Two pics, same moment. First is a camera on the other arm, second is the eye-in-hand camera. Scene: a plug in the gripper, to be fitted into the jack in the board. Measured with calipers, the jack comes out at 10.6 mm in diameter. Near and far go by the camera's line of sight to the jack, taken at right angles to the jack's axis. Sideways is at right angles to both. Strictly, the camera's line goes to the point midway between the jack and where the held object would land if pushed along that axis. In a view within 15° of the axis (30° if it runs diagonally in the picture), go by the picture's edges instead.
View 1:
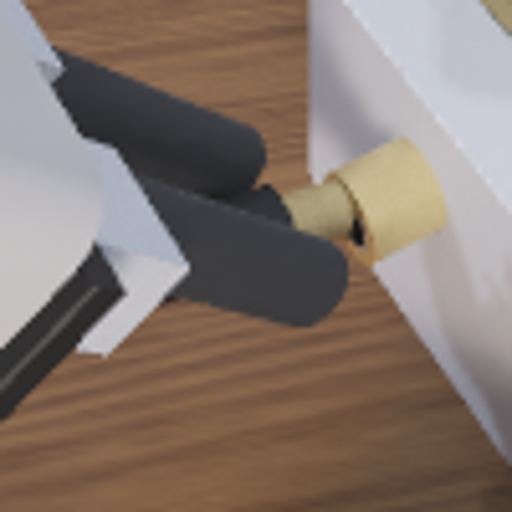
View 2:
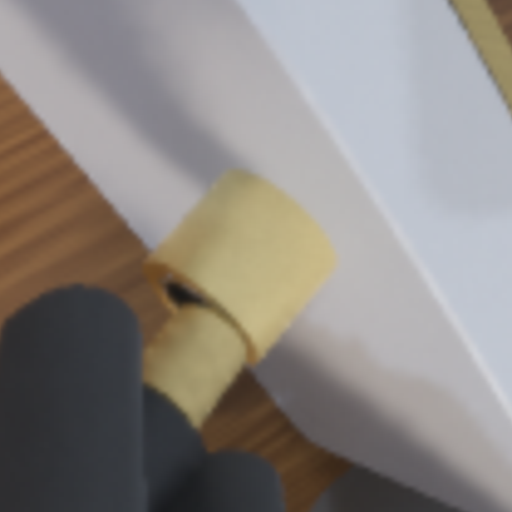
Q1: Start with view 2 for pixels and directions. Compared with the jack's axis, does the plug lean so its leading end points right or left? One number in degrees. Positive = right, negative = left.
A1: -4
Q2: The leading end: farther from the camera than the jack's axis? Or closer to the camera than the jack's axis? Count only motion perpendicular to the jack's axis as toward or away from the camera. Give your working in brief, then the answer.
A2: View 2: leading end at (217, 327), jack at (200, 313)
View 1: leading end at (345, 206), jack at (349, 218)
Let g be the gap along the axis, d the offset away from view 2's camera, and s the offset to the right in view 2
s ≈ 2.6 mm
In view 2 it looks -0.1 mm out along the axis: 0.97 g + 0.25 d = -0.1
In view 1 it looks -2.2 mm across the axis (down is positive): 0.88 d + 0.47 s = -2.2
Solving: g = 0.9 mm, d = -3.9 mm
Final answer: Closer
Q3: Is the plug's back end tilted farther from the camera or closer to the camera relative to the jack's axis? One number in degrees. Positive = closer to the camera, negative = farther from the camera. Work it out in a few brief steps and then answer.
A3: If it were straight, the plug would be seen about 75° from end-on
It's seen about 62° from end-on
Its back end leans 75 - 62 = 13° closer to the camera, so its leading end points farther from the camera
Final answer: 13
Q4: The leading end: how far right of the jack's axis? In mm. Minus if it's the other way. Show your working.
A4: Leading end at (217, 327), jack at (200, 313)
Gap along the axis ≈ 0.9 mm
Pushed straight in, it lands at (222, 321)
Its miss has a component of 22.2 px right
Scale that way ≈ 8.63 px/mm
Offset = 22.2 / 8.63 = 2.6 mm
Final answer: 2.6
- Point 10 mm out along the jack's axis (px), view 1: (300, 243)
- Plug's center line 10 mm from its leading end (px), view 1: (295, 220)
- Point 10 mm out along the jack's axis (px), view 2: (145, 376)
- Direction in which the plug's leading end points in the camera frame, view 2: [0.54, -0.74, 0.40]
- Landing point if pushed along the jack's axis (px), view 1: (349, 204)
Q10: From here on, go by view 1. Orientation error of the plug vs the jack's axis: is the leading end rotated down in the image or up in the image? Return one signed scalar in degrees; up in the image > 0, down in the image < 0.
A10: -10
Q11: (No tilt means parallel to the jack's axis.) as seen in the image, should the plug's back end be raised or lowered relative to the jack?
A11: it should be lowered.
